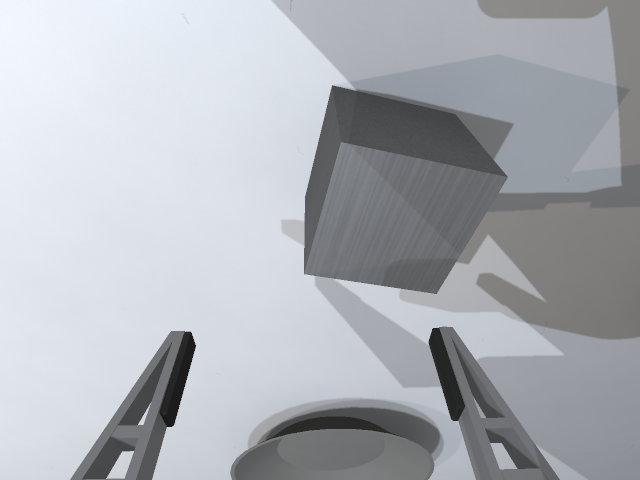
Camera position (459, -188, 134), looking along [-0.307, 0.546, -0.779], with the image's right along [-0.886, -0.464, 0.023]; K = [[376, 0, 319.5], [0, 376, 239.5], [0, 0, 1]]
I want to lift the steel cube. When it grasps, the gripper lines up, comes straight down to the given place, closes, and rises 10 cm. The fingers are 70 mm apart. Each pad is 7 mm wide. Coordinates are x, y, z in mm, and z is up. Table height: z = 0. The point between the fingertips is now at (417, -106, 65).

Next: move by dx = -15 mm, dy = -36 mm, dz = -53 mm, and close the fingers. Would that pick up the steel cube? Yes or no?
Yes

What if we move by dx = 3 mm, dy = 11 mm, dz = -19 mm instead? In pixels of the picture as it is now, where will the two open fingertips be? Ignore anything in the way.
(189, 309) and (389, 306)

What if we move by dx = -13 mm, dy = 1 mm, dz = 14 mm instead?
(227, 393) and (477, 389)

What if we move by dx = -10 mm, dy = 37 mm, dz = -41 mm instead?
(215, 313) and (372, 310)
